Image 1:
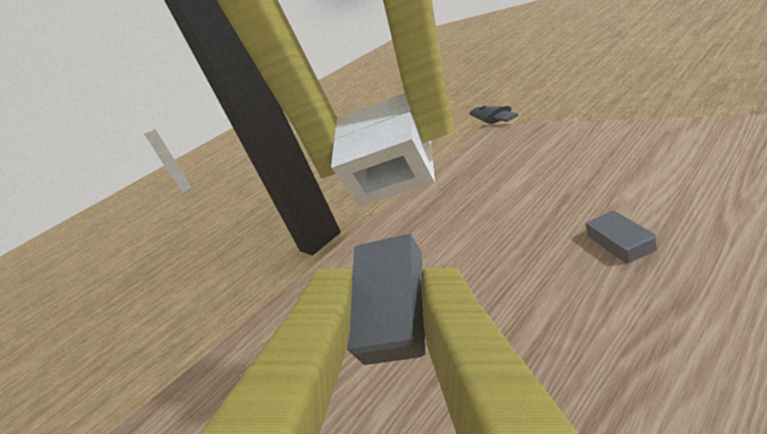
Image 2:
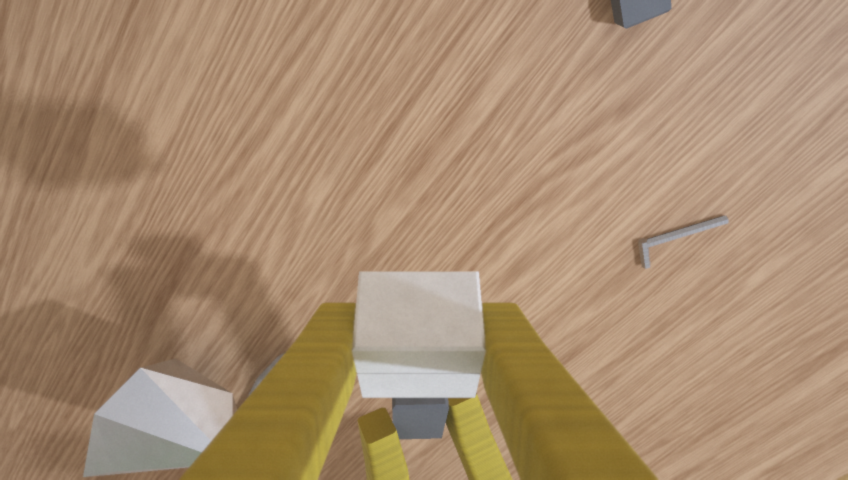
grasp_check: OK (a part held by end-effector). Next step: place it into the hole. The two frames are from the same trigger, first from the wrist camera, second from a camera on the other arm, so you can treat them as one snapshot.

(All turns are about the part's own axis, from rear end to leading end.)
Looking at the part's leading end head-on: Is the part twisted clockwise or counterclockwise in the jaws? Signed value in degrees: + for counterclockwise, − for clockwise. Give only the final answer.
-22
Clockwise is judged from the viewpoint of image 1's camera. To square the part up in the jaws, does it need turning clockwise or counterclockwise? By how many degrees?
22° clockwise
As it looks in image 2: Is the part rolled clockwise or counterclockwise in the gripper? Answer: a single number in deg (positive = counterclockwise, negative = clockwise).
-22
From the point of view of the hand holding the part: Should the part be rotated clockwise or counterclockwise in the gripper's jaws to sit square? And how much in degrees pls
22° clockwise
